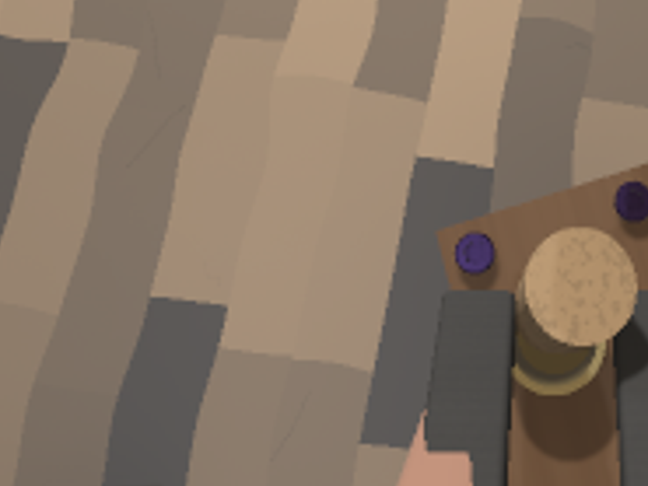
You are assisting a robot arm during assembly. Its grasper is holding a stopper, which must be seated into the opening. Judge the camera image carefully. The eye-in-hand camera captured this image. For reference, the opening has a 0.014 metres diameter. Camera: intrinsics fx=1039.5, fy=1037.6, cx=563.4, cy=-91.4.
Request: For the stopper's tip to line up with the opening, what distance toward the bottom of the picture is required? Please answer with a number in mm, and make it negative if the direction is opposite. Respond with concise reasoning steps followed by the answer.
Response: Leading end at (549, 315), opening at (553, 338)
Gap along the axis ≈ 15.5 mm
Pushed straight in, it lands at (551, 314)
Its miss has a component of 24.2 px toward the top of the picture
Scale that way ≈ 6.76 px/mm
Offset = 24.2 / 6.76 = 3.6 mm
Answer: 3.6
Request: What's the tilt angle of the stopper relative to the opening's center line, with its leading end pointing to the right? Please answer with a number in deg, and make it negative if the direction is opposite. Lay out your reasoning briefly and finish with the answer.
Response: Leading end at (549, 315)
20 mm back along its center line: (570, 295)
If it were straight, that would be at (547, 317)
The difference has a component of 22.4 px to the right
At about 7.78 px/mm, that's 22.4 / 7.78 = 2.9 mm
Its back end leans asin(2.9 / 20) = 8° that way, so its leading end points to the left
Answer: -8
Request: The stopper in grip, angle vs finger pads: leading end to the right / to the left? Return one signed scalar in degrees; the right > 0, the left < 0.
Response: -8
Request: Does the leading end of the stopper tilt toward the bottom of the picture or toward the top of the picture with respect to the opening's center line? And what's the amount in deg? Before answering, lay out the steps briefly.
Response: Leading end at (549, 315)
20 mm back along its center line: (570, 295)
If it were straight, that would be at (547, 317)
The difference has a component of 21.9 px toward the top of the picture
At about 8.32 px/mm, that's 21.9 / 8.32 = 2.6 mm
Its back end leans asin(2.6 / 20) = 7° that way, so its leading end points toward the bottom of the picture
Answer: Down, 7°
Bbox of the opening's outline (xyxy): [509, 291, 597, 386]
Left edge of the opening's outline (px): (509, 338)
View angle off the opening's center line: 2°
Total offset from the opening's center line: 3.6 mm
